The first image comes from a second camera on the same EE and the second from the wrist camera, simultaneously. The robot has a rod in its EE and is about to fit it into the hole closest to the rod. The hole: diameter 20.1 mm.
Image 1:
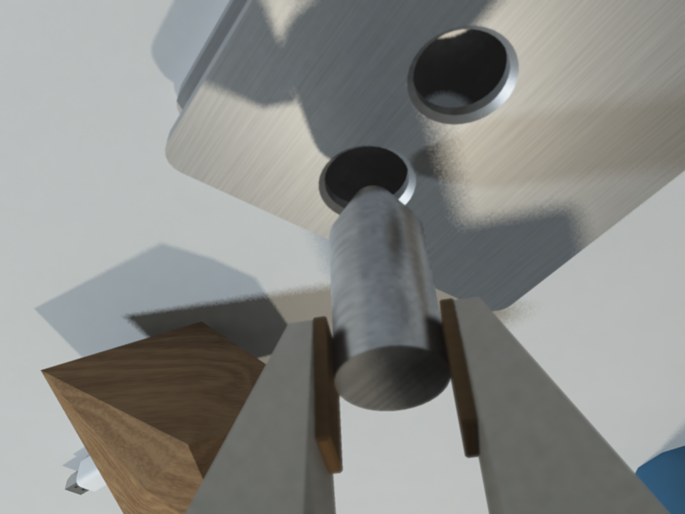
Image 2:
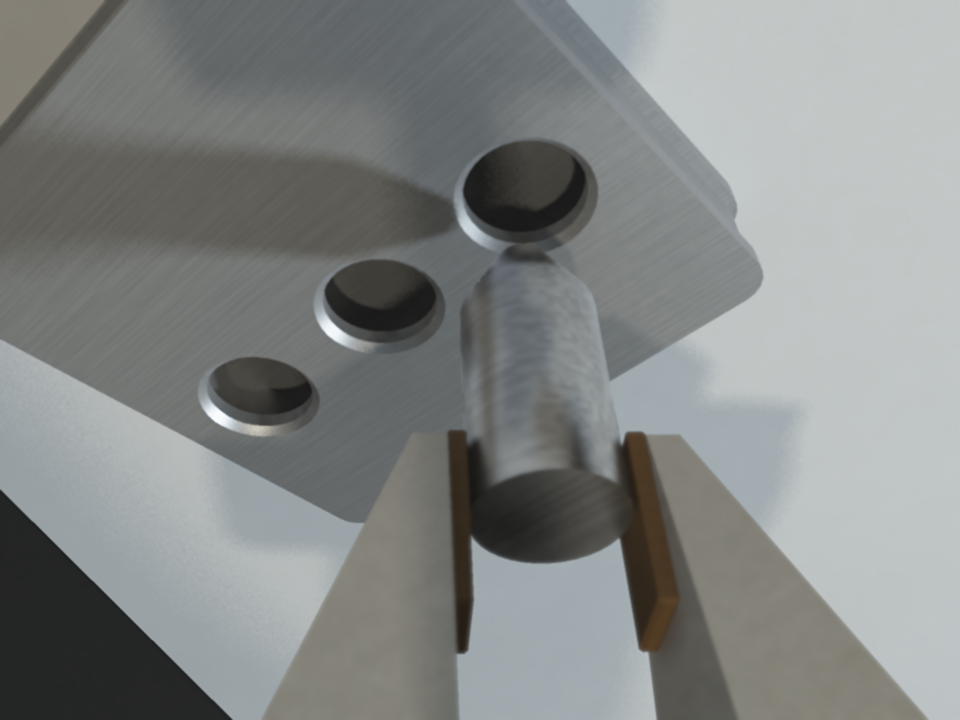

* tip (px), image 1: (372, 199)
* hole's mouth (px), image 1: (367, 184)
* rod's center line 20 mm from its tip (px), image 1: (379, 266)
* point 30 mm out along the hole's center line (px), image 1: (377, 279)
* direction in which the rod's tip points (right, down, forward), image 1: [-0.04, -0.71, 0.70]
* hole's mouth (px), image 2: (525, 199)
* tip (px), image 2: (521, 264)
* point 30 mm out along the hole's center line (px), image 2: (542, 332)
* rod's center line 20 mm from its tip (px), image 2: (532, 357)
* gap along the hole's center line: 1.06 cm
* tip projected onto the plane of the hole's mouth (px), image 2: (516, 221)
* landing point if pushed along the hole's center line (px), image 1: (369, 169)

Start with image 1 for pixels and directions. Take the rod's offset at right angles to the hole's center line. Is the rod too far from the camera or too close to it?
Too close to the camera, by 4.4 mm.

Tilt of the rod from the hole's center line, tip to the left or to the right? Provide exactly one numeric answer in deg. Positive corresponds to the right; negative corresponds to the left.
0.0

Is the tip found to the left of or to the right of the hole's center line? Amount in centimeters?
0.08 cm right

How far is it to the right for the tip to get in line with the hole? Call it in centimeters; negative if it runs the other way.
-0.08
